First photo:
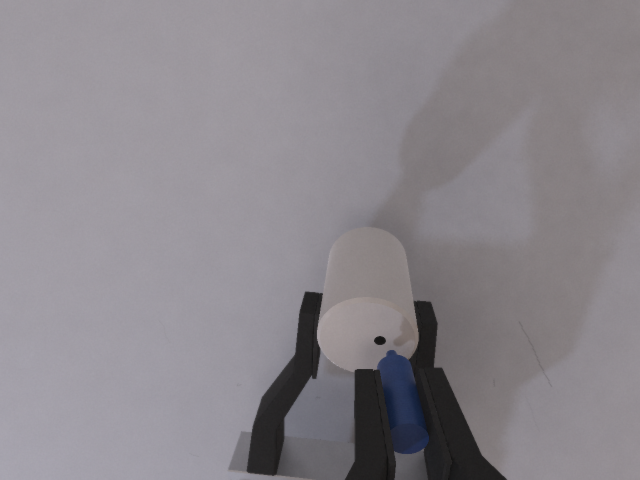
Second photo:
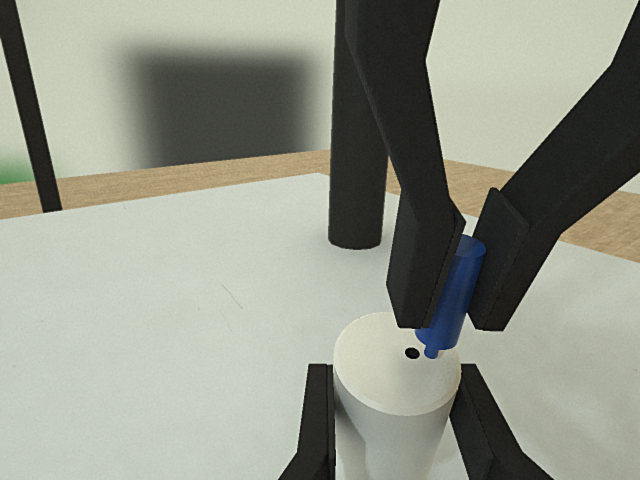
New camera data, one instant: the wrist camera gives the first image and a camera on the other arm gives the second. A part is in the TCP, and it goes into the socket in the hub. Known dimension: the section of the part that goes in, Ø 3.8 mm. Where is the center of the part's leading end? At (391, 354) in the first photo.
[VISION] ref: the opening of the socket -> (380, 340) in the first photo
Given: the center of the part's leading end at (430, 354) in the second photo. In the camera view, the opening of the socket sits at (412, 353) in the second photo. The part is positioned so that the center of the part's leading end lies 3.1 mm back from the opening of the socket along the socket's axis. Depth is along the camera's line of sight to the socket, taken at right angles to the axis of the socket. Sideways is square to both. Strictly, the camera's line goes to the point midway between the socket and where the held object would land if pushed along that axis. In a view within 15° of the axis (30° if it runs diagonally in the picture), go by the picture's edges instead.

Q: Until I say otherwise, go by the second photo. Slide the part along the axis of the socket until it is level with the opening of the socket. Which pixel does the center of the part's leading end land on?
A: (428, 361)
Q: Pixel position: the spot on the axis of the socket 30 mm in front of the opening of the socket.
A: (428, 273)
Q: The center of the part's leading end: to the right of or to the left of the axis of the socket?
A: Right
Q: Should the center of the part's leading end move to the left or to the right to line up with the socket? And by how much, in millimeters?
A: 4.9 mm left
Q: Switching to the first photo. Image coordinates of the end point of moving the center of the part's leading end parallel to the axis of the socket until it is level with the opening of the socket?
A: (390, 347)
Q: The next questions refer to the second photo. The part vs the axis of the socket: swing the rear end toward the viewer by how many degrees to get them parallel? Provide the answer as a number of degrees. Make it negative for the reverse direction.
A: 7
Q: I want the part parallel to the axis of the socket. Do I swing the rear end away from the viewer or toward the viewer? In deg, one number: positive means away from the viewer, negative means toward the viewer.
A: -7
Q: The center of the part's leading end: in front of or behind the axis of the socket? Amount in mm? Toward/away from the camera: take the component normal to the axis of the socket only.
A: 1.2 mm in front
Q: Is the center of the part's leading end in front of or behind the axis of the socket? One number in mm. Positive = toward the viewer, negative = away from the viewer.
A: 1.2
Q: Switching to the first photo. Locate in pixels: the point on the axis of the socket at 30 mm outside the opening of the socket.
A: (382, 413)
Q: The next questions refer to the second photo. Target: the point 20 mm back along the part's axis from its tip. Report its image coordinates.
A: (446, 296)
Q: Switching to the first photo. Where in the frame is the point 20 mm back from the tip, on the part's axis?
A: (399, 396)
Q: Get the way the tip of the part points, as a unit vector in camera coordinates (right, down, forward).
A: [0.03, -0.40, 0.92]
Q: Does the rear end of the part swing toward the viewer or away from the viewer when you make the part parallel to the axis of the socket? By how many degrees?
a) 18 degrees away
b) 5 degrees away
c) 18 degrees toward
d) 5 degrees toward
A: b
